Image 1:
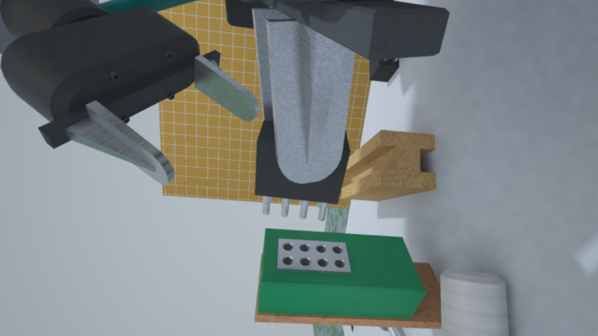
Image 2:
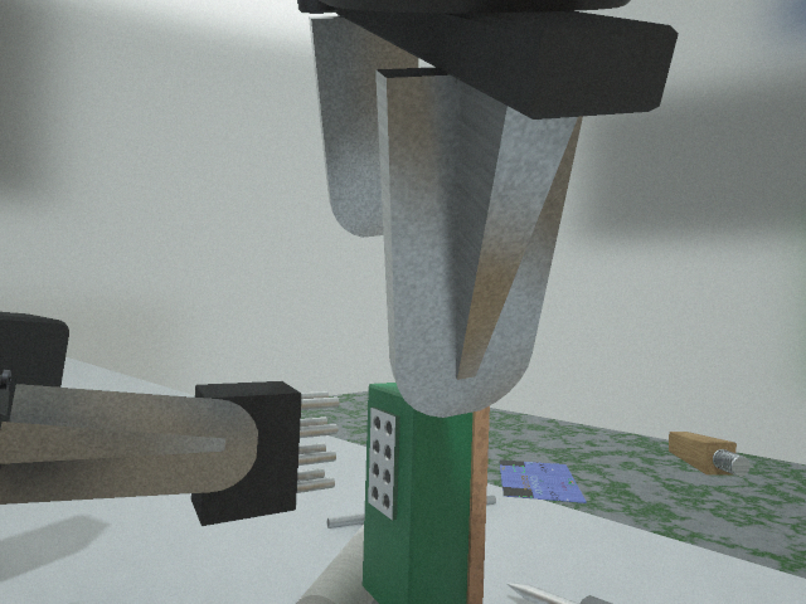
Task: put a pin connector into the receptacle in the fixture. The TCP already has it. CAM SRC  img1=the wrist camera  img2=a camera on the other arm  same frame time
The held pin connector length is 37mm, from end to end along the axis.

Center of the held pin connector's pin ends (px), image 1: (294, 209)
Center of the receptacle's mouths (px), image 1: (313, 254)
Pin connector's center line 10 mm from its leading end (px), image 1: (296, 191)
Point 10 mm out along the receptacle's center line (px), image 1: (316, 239)
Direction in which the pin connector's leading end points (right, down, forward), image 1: [-0.11, 0.83, 0.55]
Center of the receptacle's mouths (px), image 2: (381, 461)
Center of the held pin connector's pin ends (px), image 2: (329, 438)
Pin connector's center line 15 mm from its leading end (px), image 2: (281, 443)
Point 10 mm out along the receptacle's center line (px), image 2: (353, 465)
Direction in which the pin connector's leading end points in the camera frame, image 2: [0.86, 0.02, 0.51]
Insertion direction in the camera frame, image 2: [0.86, 0.02, 0.51]
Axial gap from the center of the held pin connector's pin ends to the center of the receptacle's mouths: 21.4 mm
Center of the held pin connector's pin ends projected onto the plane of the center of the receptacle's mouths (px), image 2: (391, 432)
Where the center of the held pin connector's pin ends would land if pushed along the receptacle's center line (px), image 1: (289, 242)
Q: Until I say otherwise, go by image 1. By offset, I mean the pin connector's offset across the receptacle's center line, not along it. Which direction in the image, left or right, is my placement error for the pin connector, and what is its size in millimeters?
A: Left, 12.2 mm
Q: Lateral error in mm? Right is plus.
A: -12.2 mm
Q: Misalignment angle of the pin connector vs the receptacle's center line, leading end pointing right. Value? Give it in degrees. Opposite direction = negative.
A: 0
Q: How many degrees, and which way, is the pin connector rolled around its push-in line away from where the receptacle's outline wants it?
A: 3° clockwise.
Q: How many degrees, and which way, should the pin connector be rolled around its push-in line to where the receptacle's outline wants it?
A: 3° counterclockwise.
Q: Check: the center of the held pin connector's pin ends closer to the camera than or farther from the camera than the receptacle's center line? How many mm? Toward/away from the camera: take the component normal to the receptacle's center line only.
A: 4.7 mm farther
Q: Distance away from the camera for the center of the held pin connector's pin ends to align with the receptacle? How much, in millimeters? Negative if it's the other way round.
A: -4.7
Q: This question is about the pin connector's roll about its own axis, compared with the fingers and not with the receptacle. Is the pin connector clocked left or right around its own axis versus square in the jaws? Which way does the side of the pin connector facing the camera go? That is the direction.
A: Left
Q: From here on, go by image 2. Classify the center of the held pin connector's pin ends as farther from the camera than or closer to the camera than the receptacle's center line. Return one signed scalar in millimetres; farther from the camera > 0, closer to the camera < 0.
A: -9.6
